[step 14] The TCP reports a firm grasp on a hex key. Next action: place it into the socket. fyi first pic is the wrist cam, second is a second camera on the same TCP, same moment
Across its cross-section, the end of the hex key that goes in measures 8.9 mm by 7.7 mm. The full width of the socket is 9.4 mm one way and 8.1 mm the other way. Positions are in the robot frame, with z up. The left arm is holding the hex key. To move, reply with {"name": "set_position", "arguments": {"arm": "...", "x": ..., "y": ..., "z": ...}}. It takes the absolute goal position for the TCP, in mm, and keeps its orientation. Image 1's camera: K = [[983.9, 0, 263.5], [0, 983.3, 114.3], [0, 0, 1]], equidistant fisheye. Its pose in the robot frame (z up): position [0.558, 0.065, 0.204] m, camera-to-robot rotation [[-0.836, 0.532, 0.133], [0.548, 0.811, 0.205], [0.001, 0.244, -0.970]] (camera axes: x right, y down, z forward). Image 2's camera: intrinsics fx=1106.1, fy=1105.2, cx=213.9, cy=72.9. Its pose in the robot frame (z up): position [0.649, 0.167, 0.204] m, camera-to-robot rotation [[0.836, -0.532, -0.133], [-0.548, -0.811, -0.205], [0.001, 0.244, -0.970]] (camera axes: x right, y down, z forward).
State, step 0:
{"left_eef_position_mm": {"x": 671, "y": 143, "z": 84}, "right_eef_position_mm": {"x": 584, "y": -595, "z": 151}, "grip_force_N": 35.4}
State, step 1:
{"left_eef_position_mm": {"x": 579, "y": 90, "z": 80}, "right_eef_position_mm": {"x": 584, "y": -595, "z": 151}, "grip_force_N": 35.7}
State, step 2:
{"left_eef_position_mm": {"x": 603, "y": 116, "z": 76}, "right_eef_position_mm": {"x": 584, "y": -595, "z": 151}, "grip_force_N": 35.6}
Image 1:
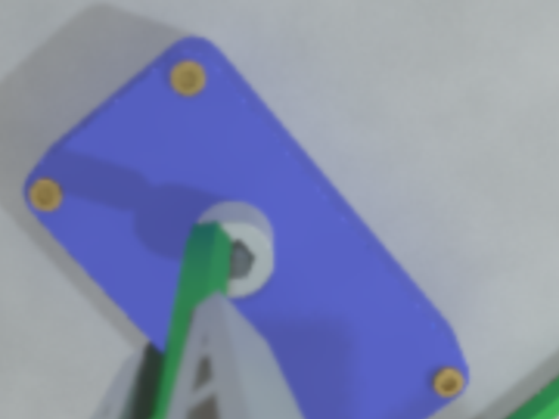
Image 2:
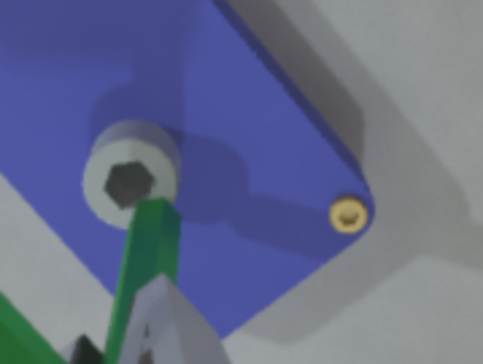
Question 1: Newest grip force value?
35.6 N

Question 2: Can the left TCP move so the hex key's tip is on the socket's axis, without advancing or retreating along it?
{"name": "set_position", "arguments": {"arm": "left", "x": 602, "y": 123, "z": 76}}

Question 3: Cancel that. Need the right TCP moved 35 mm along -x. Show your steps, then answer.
Now at {"x": 584, "y": -595, "z": 151}
Move by {"x": -35, "y": 0, "z": 0}
x: 584 - 35 = 549
y: -595 + 0 = -595
z: 151 + 0 = 151
So: {"name": "set_position", "arguments": {"arm": "right", "x": 549, "y": -595, "z": 151}}
